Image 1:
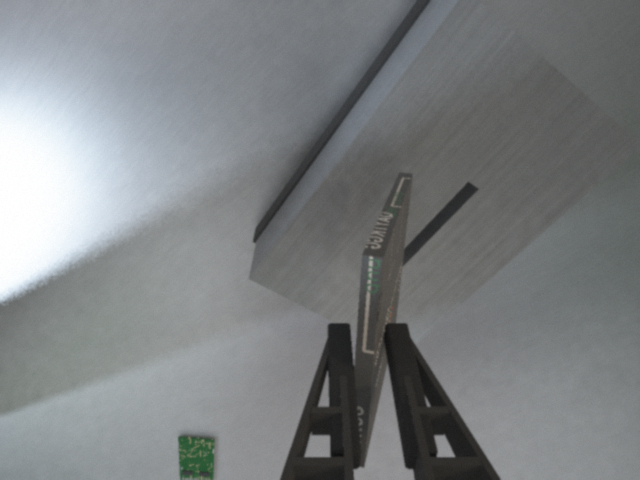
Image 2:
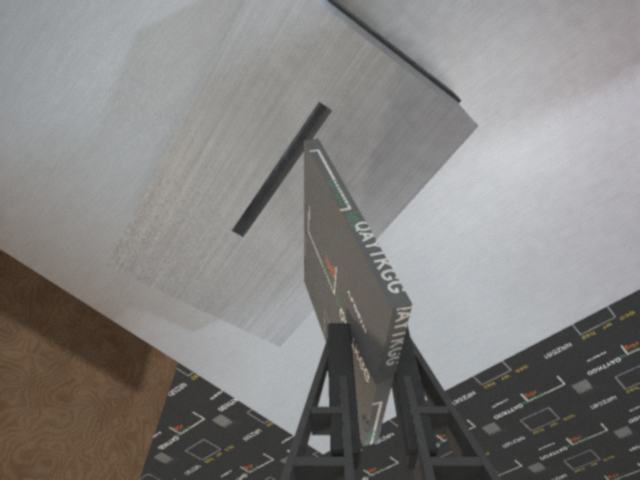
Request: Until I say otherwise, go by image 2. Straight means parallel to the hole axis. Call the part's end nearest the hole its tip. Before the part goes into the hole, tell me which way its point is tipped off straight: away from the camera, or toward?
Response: Toward

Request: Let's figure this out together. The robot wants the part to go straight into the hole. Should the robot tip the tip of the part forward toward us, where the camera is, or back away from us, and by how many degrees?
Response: Back away from us, 7 degrees.

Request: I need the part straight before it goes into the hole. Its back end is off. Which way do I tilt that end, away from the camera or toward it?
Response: Toward the camera.

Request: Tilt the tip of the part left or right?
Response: Right

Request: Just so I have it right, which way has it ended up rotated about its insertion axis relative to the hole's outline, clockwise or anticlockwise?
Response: Anticlockwise

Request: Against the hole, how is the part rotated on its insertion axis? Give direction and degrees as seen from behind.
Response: Anticlockwise 34°

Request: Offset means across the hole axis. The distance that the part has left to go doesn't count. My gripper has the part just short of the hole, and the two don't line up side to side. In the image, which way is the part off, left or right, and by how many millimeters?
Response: Right, 14.3 mm

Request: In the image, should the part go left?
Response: Yes

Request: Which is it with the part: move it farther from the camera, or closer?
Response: Move it closer to the camera, 6.4 mm.

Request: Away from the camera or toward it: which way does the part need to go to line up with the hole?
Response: toward
